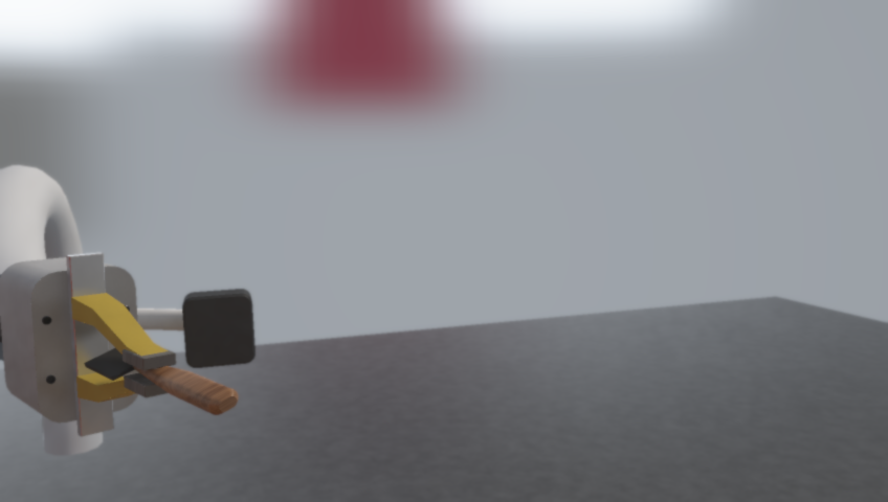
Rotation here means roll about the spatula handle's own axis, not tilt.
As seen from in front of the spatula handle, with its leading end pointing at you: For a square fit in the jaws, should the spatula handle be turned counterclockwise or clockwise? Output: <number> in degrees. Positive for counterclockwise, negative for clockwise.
-17.8

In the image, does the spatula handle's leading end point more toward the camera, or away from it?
Toward

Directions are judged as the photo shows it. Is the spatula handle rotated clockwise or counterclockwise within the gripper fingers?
Counterclockwise

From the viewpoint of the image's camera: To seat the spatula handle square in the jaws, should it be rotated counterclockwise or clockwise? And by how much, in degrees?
17.8 degrees clockwise

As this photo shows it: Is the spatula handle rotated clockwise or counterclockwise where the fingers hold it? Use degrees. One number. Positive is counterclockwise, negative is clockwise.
17.8
